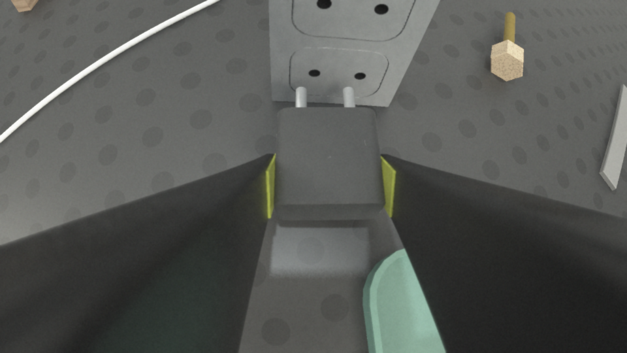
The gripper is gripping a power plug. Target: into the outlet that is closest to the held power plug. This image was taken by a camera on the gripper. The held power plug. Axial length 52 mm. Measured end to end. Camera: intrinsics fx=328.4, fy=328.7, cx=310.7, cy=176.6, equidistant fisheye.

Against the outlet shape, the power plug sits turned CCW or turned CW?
CCW
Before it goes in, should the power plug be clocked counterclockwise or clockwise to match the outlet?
clockwise
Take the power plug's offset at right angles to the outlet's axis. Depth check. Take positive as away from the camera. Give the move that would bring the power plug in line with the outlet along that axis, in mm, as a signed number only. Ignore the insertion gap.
-1.4
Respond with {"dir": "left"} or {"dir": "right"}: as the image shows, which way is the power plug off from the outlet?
{"dir": "left"}
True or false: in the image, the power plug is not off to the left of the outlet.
False
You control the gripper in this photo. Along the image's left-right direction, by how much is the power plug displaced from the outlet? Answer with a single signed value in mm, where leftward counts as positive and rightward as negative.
+5.4 mm
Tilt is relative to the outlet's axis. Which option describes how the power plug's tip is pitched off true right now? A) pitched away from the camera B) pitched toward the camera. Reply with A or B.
A
